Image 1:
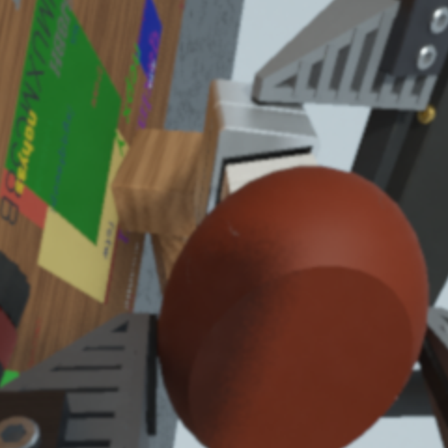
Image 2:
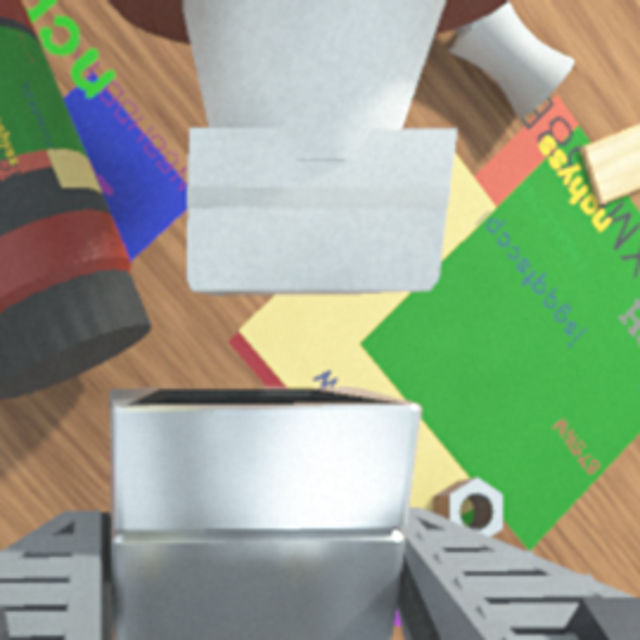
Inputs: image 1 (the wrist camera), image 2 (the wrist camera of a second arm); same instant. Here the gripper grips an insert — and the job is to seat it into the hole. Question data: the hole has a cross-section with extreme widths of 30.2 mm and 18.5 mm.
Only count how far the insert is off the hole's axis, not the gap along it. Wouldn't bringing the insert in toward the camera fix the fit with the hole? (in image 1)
No
